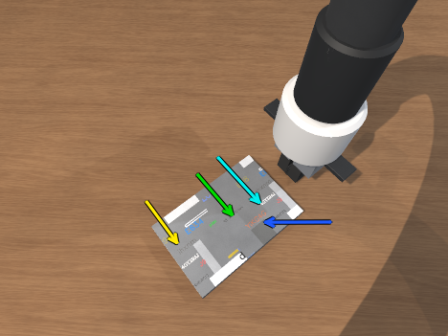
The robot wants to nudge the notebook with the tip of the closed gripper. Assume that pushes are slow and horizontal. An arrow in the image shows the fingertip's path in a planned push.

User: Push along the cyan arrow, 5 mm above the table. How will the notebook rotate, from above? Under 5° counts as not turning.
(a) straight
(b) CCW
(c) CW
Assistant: c
